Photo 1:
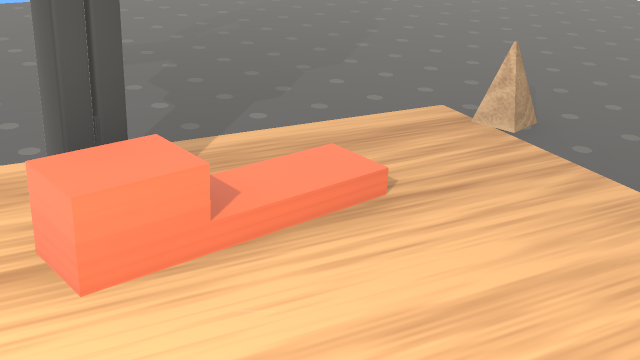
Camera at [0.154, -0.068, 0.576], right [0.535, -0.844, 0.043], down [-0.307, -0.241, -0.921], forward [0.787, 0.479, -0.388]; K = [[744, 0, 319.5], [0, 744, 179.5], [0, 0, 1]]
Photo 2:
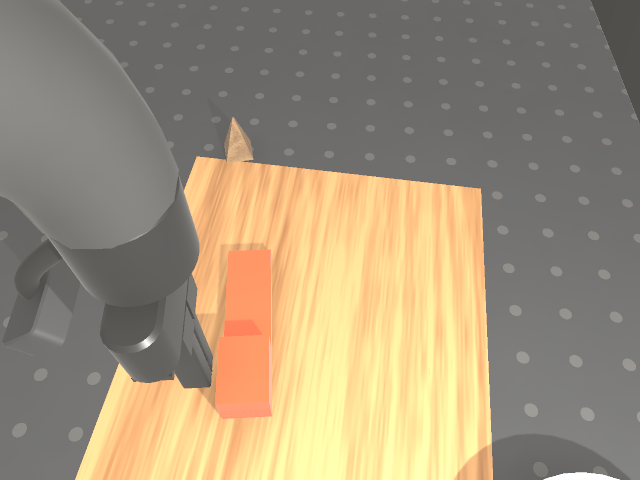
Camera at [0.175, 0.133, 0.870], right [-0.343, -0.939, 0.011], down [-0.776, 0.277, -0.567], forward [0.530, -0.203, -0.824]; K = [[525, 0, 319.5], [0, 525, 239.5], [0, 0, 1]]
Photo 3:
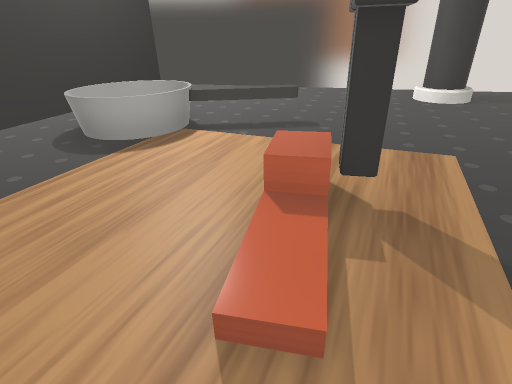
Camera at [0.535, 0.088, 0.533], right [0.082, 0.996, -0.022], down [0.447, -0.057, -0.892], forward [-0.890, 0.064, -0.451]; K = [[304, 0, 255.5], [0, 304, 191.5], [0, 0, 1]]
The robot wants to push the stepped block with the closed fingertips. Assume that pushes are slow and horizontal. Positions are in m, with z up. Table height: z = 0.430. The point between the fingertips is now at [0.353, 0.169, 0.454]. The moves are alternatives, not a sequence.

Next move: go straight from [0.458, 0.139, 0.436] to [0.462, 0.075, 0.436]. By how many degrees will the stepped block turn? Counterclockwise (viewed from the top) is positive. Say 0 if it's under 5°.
-24

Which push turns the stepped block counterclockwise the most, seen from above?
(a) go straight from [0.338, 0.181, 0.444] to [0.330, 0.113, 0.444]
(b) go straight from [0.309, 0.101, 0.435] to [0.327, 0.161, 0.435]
(a)

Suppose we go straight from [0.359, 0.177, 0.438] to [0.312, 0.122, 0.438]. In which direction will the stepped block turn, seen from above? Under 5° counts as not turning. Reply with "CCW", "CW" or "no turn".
CCW

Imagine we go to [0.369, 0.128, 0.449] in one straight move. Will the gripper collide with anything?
Yes

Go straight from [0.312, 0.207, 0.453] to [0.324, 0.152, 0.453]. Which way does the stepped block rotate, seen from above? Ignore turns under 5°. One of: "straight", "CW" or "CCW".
CCW

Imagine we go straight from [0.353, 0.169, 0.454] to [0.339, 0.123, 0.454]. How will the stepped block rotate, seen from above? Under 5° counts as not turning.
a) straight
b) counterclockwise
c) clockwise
b

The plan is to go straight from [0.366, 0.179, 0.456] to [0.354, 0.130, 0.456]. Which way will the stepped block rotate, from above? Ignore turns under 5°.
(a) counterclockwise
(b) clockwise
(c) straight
a

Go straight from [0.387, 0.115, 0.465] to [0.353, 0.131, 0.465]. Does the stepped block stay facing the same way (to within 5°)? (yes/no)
yes

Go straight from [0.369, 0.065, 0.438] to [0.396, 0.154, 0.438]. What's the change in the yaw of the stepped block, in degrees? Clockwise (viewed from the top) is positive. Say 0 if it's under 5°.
-50

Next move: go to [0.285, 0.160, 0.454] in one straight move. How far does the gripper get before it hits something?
About 0.016 m

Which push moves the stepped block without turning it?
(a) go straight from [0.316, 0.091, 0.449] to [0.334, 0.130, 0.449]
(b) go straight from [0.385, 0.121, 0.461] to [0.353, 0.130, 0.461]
(b)
